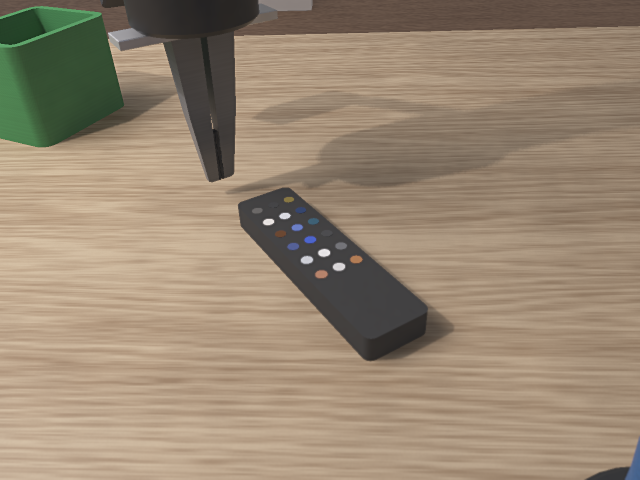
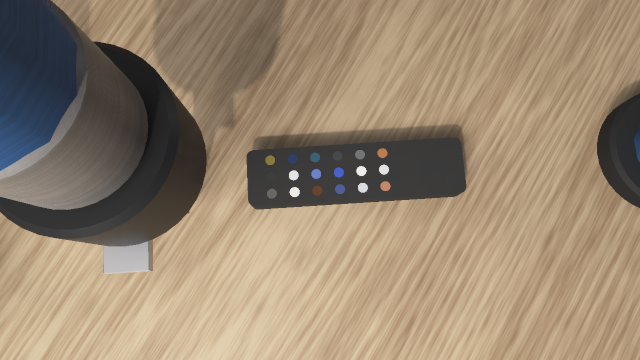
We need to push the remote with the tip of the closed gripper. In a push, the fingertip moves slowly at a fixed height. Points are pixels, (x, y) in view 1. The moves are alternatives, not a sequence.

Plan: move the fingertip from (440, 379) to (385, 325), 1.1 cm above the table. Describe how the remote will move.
It slides along with almost no turn.

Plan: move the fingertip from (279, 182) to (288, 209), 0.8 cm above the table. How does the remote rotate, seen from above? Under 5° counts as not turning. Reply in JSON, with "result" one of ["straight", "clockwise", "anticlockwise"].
{"result": "straight"}

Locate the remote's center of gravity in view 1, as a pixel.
(321, 260)

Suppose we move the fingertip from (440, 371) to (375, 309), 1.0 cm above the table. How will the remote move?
It slides along with almost no turn.

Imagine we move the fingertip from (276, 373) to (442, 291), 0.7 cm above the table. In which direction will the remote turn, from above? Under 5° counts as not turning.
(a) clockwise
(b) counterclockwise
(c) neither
b

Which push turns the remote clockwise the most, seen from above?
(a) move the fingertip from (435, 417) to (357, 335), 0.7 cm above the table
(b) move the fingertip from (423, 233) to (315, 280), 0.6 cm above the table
(b)

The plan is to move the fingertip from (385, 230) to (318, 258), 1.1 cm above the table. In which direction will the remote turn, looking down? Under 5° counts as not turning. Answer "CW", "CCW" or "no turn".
no turn

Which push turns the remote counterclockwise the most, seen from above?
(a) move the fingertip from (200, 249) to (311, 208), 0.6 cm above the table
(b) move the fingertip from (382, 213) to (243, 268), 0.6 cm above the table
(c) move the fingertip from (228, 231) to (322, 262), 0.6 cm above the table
(b)
